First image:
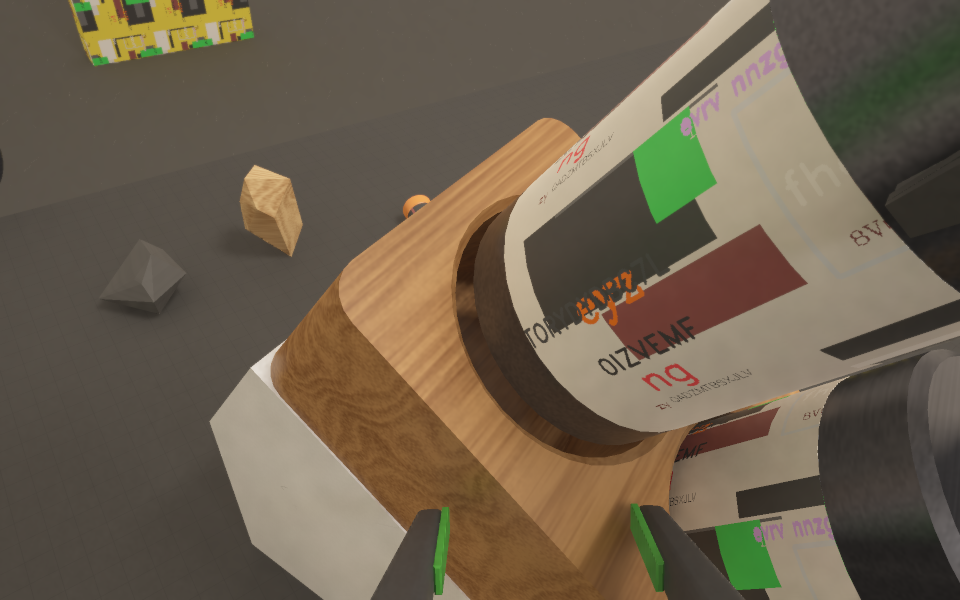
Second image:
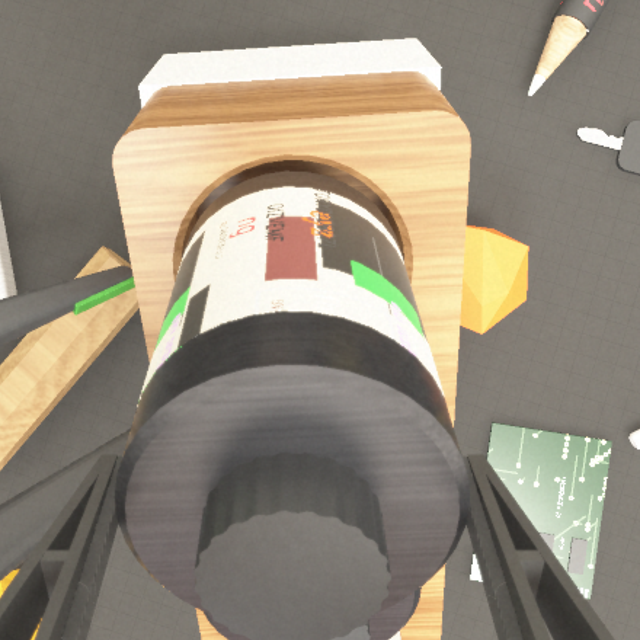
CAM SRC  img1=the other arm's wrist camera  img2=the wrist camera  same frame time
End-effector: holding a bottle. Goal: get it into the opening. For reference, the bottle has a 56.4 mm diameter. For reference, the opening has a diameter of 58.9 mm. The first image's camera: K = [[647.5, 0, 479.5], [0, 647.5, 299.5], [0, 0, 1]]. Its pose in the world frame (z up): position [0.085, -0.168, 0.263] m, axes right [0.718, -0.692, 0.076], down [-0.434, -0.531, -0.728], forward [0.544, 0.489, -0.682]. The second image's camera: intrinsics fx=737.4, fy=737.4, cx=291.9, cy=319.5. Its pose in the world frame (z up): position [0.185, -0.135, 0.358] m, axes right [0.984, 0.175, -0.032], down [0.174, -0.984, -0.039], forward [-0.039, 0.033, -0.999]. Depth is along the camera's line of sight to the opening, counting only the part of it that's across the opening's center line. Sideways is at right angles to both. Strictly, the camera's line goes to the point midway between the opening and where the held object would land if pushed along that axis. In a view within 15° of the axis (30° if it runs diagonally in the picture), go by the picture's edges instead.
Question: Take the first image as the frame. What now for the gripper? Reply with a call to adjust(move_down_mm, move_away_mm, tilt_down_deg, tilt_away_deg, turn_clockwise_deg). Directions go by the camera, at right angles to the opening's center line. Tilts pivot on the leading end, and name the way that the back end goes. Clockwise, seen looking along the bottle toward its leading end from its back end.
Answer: adjust(0.2, 0.1, 0, 0, 0)
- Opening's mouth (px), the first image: x=578, y=319
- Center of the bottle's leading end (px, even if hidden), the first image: x=581, y=316
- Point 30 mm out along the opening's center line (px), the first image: x=681, y=258
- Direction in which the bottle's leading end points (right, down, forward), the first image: [-0.51, 0.39, 0.77]
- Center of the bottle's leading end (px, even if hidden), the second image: x=292, y=273
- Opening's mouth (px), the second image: x=293, y=271
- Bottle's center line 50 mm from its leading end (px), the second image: x=292, y=383
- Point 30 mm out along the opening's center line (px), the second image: x=293, y=330
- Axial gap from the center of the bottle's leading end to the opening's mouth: 1.4 mm
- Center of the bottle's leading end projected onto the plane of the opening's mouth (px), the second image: x=292, y=270
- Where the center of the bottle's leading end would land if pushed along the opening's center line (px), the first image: x=577, y=318
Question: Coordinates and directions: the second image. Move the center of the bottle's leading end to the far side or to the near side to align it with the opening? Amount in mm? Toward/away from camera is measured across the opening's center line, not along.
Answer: Far side, 0.2 mm
